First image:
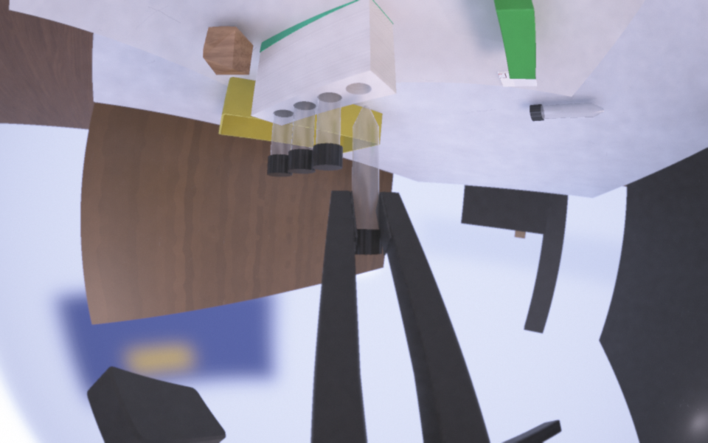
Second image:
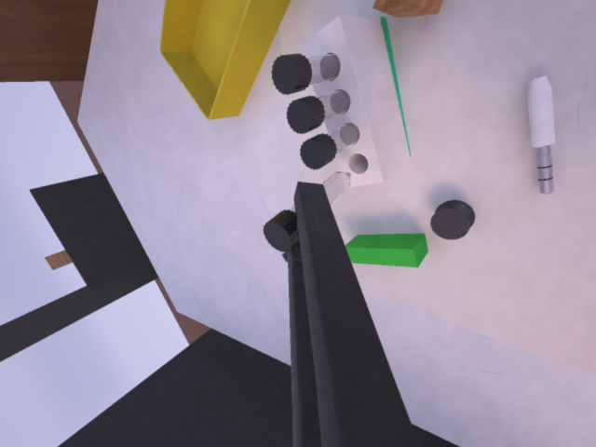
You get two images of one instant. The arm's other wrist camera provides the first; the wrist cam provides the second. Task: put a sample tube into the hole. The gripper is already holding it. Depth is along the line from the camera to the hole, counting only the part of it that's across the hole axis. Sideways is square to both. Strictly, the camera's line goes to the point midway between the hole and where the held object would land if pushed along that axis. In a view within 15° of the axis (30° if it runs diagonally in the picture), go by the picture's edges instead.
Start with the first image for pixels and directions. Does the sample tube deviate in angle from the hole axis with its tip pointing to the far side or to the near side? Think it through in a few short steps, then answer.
If it were straight, the sample tube would be seen about 66° from end-on
It's seen about 63° from end-on
Its back end leans 66 - 63 = 3° to the near side, so its tip points to the far side
So: Far side
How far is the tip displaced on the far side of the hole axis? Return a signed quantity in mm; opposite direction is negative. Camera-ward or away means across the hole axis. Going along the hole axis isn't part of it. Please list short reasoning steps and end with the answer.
The first image: tip at [365, 107], hole at [358, 88]
The second image: tip at [348, 174], hole at [358, 164]
Let g be the gap along the axis, d the offset away from the first image's camera, and s the offset to the right in the first image
s ≈ 4.0 mm
In the first image it looks 10.1 mm out along the axis: 0.88 g + 0.47 d - 0.01 s = 10.1
In the second image it looks 1.9 mm across the axis (down is positive): -0.8 d + 0.6 s = 1.9
Solving: g = 11.2 mm, d = 0.6 mm
So: 0.6
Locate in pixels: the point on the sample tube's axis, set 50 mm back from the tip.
[365, 196]
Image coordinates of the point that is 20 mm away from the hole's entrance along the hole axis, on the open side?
[358, 121]
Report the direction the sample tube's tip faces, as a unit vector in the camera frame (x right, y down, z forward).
[0.01, -1.00, 0.04]
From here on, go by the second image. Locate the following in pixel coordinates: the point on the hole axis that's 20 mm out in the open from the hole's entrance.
[344, 174]
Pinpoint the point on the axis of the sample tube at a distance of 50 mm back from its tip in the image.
[309, 209]
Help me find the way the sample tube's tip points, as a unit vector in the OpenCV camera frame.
[0.57, -0.51, 0.64]
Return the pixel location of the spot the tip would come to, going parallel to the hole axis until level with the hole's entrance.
[356, 168]
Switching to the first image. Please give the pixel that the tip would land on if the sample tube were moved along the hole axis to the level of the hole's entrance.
[365, 89]
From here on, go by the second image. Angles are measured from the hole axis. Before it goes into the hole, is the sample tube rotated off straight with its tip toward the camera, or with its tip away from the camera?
It's rotated with its tip away from the camera.
